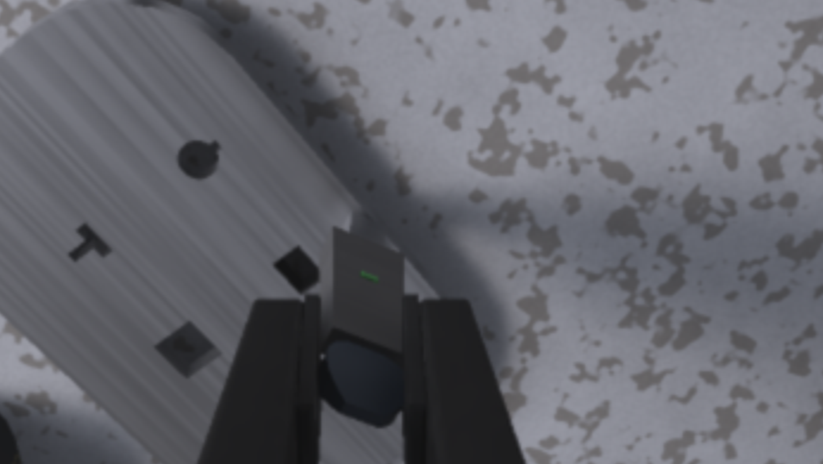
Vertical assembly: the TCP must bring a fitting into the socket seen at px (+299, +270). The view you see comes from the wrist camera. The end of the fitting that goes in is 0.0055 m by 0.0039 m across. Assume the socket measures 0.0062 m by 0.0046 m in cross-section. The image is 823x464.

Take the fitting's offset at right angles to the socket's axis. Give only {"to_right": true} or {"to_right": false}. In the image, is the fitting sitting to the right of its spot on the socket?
{"to_right": true}
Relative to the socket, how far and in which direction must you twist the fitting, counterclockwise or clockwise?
Twist it 27.5° clockwise.
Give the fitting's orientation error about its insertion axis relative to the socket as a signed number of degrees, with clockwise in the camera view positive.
-27.5°
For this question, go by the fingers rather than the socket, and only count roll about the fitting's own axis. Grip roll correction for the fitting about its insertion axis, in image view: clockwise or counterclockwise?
counterclockwise
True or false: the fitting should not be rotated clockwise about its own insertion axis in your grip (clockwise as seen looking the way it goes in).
True
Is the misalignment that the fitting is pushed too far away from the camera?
No
